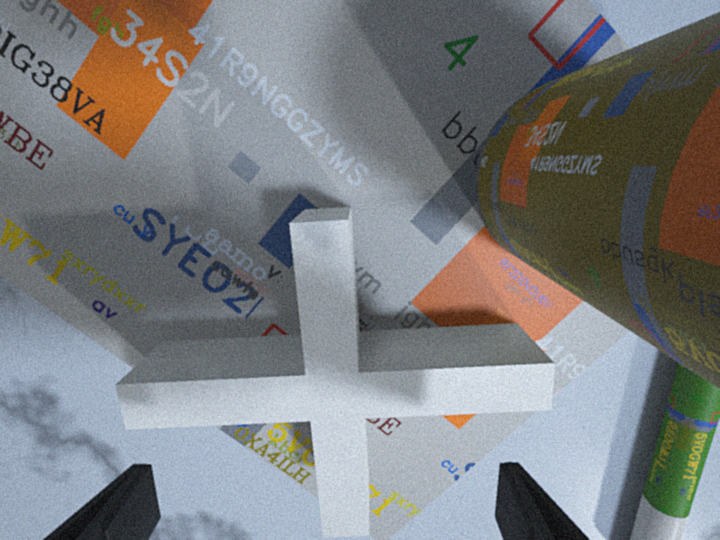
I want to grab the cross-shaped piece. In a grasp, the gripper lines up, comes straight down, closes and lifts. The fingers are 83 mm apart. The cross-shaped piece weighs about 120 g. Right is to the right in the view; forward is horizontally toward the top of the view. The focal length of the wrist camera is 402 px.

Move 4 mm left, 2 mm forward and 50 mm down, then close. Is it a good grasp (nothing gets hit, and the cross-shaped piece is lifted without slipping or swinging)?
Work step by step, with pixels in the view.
Open fingertips: [212, 377] and [441, 376]
Their height above the table: 19 mm
Way in: a finger hits the cross-shaped piece at [197, 419].
Answer: No.
